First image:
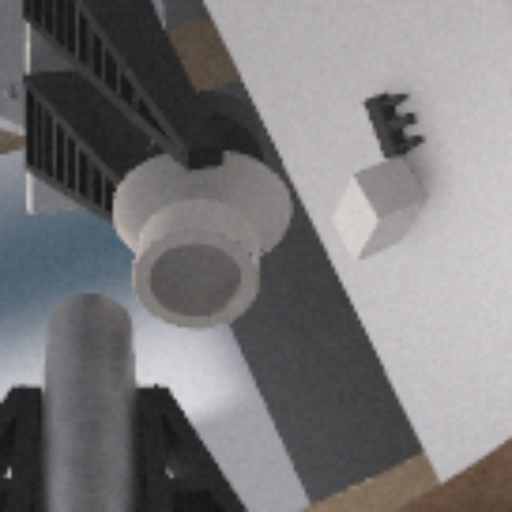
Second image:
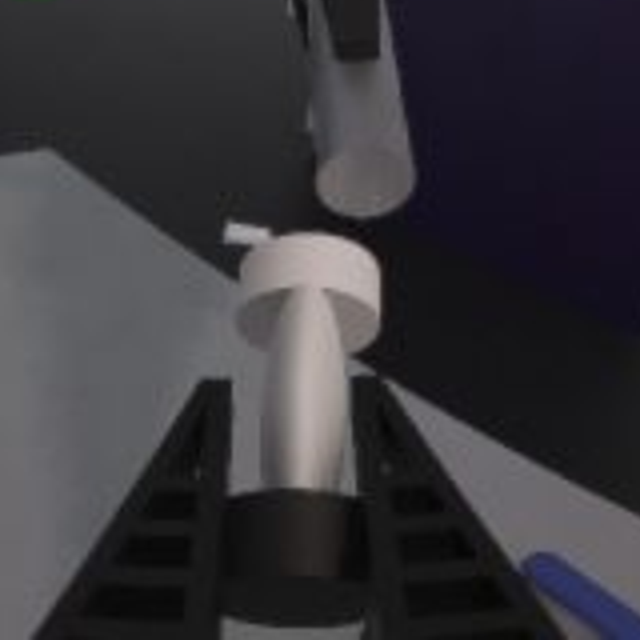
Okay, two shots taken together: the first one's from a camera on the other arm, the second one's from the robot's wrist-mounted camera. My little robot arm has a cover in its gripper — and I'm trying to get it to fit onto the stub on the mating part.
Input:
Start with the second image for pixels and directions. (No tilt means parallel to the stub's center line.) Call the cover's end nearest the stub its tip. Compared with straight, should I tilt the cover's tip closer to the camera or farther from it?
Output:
Farther from the camera.

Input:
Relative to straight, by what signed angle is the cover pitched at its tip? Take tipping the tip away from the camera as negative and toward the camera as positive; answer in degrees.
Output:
+8°

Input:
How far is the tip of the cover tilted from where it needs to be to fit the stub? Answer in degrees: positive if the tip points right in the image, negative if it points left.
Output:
+4°

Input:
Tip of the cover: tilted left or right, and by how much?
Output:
Right by 4°

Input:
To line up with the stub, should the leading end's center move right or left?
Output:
Right

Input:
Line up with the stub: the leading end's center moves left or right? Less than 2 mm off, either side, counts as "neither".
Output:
Right

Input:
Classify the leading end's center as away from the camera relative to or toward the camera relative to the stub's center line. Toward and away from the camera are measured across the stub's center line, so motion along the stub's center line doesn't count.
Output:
Away

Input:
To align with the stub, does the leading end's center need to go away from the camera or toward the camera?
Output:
Toward

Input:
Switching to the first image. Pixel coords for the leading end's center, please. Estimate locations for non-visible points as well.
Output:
[195, 281]

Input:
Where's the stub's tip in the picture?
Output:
[89, 328]

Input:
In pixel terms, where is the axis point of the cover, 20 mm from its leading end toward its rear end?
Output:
[200, 226]

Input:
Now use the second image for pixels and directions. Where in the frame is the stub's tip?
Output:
[365, 182]

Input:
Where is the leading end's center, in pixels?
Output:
[309, 272]

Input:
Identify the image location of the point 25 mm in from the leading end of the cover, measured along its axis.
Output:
[304, 398]

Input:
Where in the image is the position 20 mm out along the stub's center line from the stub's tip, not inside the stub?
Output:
[375, 271]

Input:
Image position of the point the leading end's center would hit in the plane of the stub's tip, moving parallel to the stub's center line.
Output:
[309, 265]

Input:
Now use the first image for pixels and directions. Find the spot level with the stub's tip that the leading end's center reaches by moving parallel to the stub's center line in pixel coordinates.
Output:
[196, 286]

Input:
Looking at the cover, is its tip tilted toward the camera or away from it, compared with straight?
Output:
away

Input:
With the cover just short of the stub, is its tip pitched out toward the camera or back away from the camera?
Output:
Back away from the camera

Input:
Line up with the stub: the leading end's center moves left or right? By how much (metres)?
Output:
Left, 0.020 m
